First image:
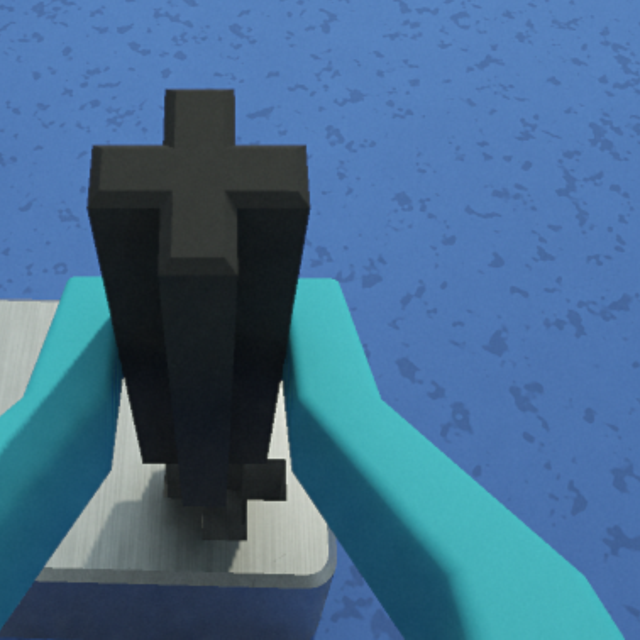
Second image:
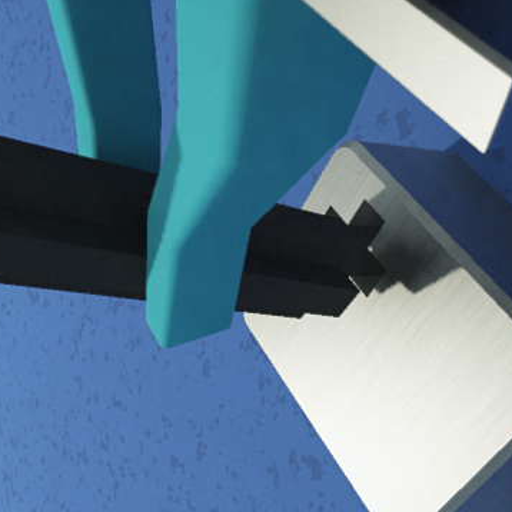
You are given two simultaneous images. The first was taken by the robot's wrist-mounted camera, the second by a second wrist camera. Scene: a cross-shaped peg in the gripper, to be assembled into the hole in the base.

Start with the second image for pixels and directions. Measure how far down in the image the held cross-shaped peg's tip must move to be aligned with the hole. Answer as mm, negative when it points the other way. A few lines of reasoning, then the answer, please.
Tip at (324,270), hole at (348,250)
Gap along the axis ≈ 7.8 mm
Pushed straight in, it lands at (352,270)
Its miss has a component of 20.4 px down in the image
Scale that way ≈ 4.72 px/mm
Offset = 20.4 / 4.72 = 4.3 mm
So: -4.3
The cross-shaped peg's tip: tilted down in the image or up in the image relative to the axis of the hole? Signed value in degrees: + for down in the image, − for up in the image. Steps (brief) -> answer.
Tip at (324,270)
50 mm back along its center line: (133,236)
If it were straight, that would be at (113,269)
The difference has a component of 33.4 px up in the image
At about 5.84 px/mm, that's 33.4 / 5.84 = 5.7 mm
Its tail end leans asin(5.7 / 50) = 7° that way, so its tip points down in the image
So: 7
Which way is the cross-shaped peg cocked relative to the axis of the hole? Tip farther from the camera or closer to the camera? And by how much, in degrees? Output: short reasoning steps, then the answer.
Tip at (324,270)
50 mm back along its center line: (133,236)
If it were straight, that would be at (113,269)
The difference has a component of 15.9 px closer to the camera
At about 2.89 px/mm, that's 15.9 / 2.89 = 5.5 mm
Its tail end leans asin(5.5 / 50) = 6° that way, so its tip points farther from the camera
So: 6° farther
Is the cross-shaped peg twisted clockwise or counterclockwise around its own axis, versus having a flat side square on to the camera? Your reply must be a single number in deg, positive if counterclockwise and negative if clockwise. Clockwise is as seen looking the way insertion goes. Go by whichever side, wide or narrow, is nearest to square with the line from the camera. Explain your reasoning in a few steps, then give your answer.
Across its tip, its midline runs from (299,303) to (352,235)
Square to the camera, that would run from (315,315) to (333,225)
So it's rolled about 33° clockwise
So: -33
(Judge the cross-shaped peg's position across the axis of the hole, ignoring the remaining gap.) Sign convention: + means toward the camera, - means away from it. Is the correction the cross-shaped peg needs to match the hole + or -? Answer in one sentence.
The correction is -.
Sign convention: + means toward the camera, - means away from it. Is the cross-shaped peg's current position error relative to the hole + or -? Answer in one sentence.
The error is +.
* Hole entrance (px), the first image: (225,478)
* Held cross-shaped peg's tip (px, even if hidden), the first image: (204,444)
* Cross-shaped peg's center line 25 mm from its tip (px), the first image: (203,395)
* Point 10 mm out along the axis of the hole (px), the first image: (226,453)
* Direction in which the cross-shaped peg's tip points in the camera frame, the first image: [0.00, 0.57, 0.82]
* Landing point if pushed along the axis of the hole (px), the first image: (204,464)
